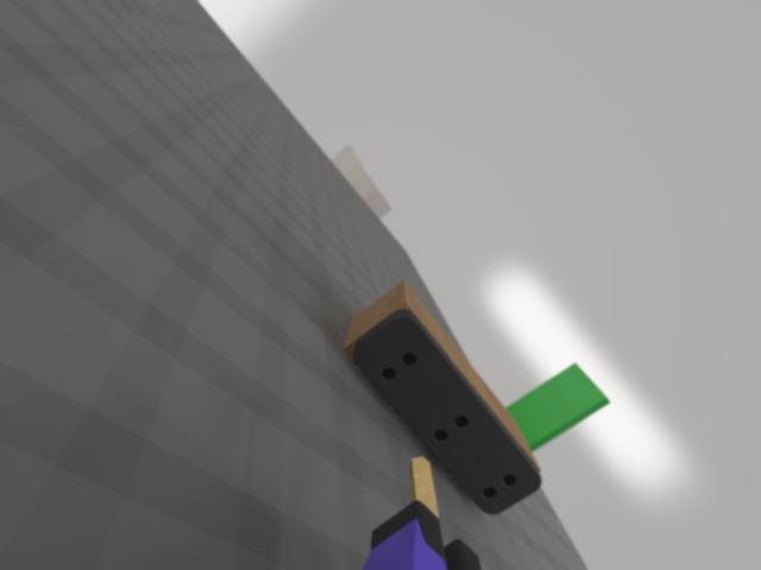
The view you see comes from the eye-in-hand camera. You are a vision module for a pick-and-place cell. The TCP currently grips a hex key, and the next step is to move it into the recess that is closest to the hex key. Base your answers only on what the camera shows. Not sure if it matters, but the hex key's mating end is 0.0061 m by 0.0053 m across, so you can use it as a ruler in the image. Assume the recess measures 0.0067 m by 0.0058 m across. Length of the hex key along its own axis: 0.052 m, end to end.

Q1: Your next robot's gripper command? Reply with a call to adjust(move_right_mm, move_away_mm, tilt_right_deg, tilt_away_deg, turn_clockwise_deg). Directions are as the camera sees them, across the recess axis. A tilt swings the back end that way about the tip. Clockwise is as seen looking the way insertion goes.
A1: adjust(-0.1, 0.0, -1, -2, 3)

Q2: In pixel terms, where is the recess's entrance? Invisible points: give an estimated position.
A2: [409, 359]

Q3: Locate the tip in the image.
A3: [419, 464]

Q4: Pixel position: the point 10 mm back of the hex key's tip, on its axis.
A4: [422, 491]

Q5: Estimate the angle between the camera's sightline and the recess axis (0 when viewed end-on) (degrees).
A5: 24

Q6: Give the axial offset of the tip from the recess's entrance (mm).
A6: 72

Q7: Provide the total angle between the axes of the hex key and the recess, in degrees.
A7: 2
